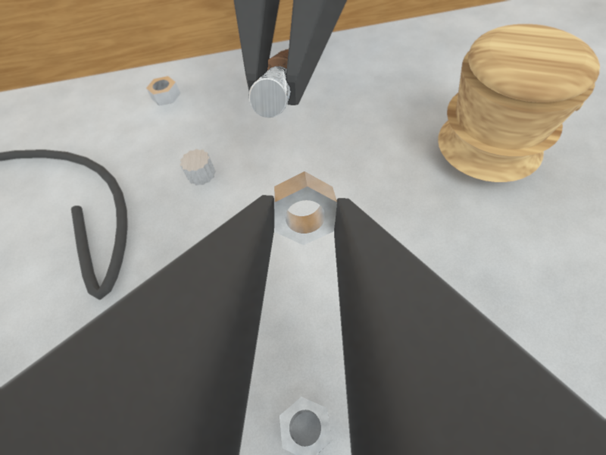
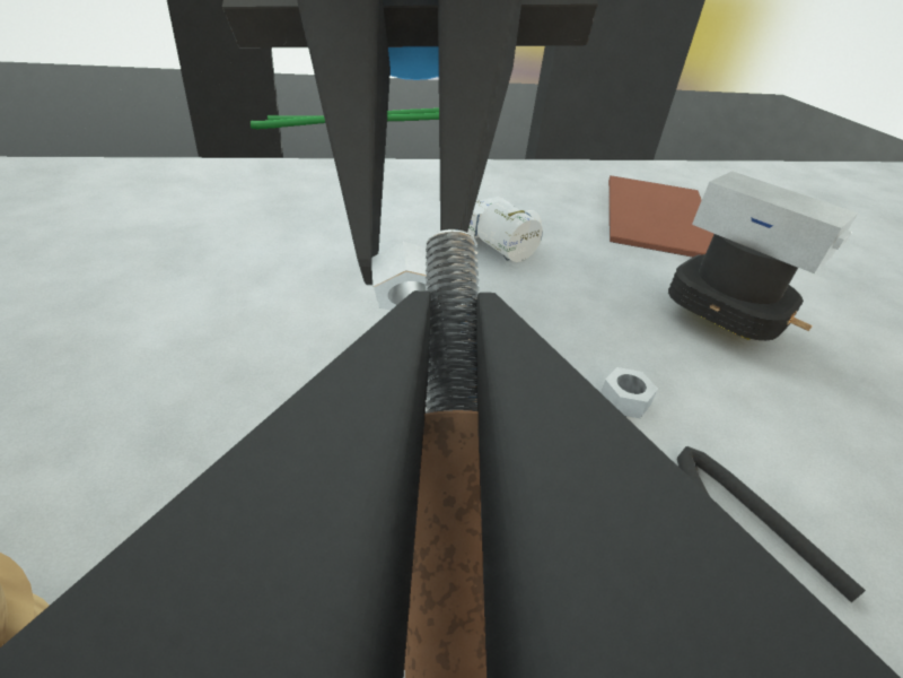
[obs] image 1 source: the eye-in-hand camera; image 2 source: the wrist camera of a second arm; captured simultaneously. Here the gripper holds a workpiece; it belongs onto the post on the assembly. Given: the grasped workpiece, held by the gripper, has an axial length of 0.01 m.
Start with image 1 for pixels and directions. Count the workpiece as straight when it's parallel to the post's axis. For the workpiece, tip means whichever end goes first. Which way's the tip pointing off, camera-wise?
Toward the camera.
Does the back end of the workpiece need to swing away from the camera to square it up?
No
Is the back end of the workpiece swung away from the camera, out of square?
Yes
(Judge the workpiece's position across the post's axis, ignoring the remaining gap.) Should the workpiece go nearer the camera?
Yes
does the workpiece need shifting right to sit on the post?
no
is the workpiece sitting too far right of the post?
yes
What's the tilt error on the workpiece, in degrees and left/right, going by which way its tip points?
7° left
